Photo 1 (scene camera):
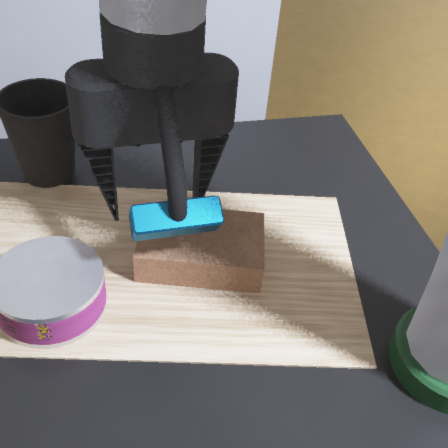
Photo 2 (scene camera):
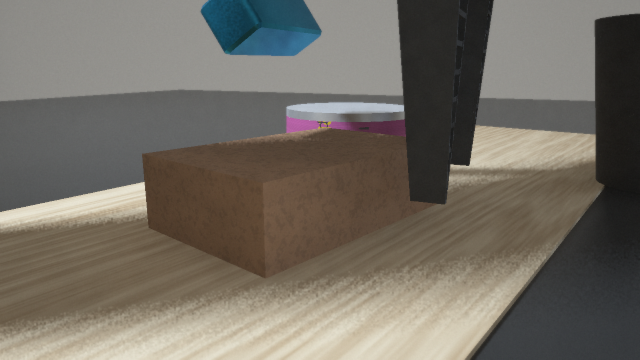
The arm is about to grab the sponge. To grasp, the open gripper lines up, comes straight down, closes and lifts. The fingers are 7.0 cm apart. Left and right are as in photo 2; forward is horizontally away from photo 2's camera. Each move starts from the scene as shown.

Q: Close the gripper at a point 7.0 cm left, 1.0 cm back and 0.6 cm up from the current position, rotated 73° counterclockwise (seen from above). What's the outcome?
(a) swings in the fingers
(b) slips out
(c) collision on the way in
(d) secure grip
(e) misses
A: c

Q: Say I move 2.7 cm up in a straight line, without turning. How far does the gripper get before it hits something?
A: All the way

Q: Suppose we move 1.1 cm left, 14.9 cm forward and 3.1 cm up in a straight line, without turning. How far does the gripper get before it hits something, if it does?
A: About 1.6 cm

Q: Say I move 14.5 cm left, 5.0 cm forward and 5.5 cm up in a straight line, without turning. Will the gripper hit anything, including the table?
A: Yes
